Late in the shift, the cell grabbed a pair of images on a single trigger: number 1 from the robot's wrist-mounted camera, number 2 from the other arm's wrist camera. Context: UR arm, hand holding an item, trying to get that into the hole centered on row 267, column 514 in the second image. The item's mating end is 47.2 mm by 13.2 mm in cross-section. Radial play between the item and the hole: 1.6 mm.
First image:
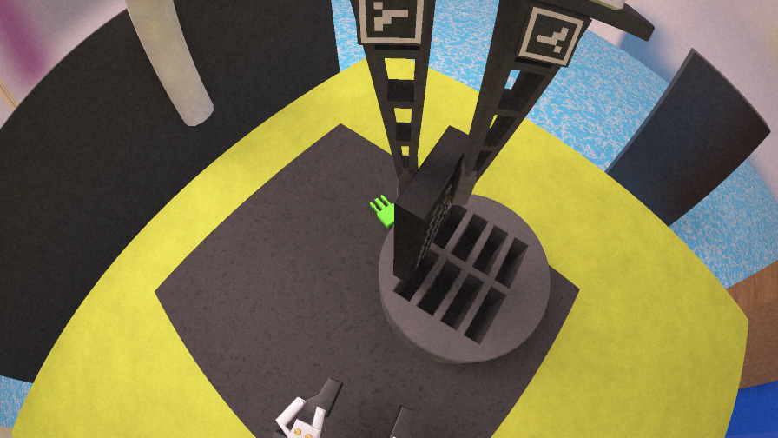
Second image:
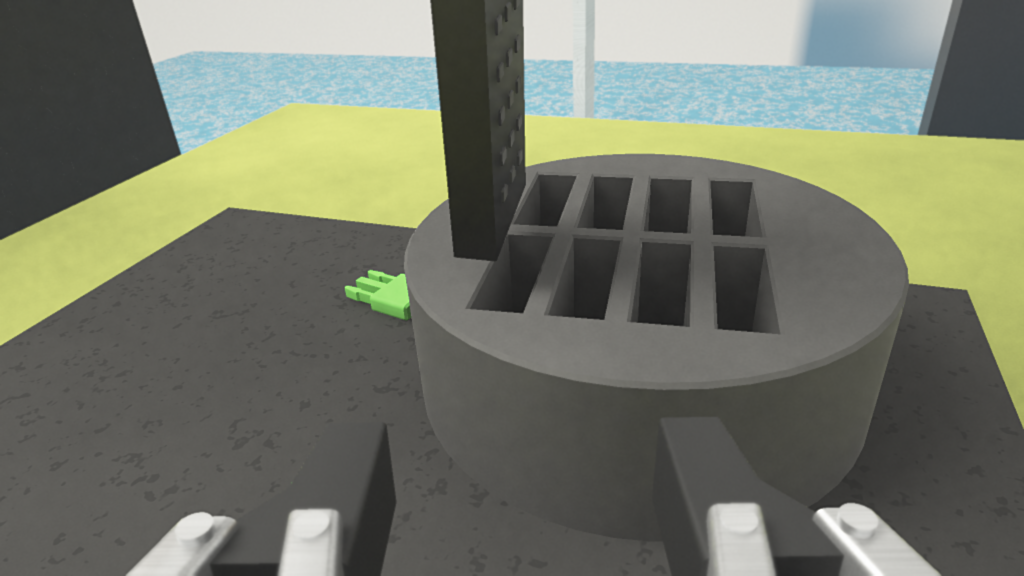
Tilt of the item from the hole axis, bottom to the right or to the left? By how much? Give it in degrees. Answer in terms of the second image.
1° left

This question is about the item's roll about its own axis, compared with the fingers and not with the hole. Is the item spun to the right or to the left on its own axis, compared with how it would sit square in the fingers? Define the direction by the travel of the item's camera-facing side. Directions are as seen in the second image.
left

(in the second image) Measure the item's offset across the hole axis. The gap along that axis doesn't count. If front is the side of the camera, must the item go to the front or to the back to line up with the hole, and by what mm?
To the front, 8.9 mm.

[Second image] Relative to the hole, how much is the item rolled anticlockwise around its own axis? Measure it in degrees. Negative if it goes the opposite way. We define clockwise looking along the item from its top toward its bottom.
1

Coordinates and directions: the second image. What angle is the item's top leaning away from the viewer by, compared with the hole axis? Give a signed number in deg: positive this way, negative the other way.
-6

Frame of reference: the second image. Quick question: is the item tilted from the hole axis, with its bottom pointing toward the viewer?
no
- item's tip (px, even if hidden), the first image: (415, 256)
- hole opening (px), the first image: (417, 272)
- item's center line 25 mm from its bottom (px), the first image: (417, 247)
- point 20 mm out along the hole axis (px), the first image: (419, 264)
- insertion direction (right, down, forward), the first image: [0.00, 0.48, 0.88]
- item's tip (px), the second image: (492, 220)
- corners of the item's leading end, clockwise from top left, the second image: (490, 185), (523, 187), (494, 261), (457, 257)
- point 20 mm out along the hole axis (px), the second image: (511, 211)
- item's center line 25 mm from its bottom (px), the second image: (489, 149)
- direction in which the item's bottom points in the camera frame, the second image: [0.02, 0.80, 0.60]
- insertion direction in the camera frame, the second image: [0.05, 0.86, 0.51]
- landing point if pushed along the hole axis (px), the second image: (495, 256)
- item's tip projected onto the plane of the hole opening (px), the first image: (413, 261)

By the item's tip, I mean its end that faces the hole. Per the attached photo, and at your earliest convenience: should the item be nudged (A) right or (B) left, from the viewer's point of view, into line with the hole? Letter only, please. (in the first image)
A
